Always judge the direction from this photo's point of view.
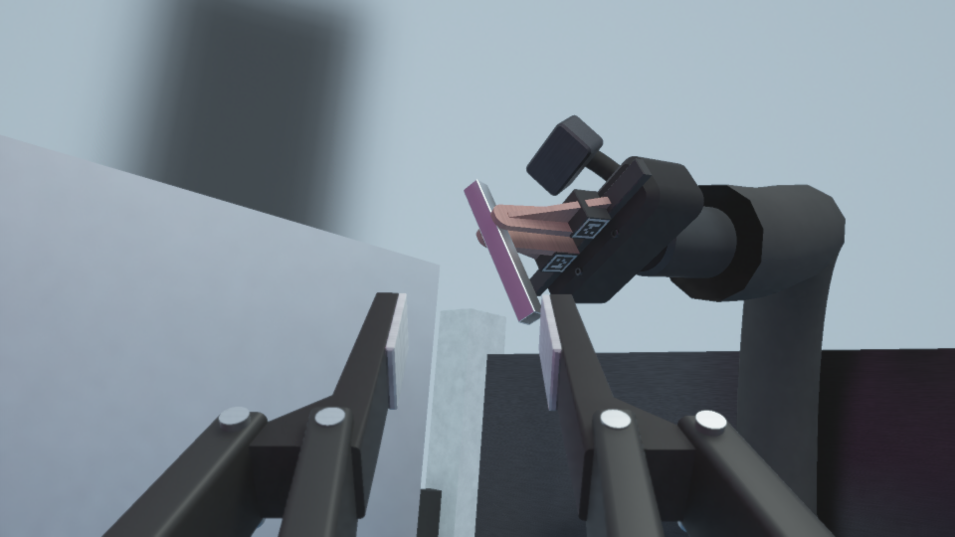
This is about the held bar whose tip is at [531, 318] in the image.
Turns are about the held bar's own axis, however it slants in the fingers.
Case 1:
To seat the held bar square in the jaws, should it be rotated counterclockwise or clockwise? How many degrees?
22° counterclockwise

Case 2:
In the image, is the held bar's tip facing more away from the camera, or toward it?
toward
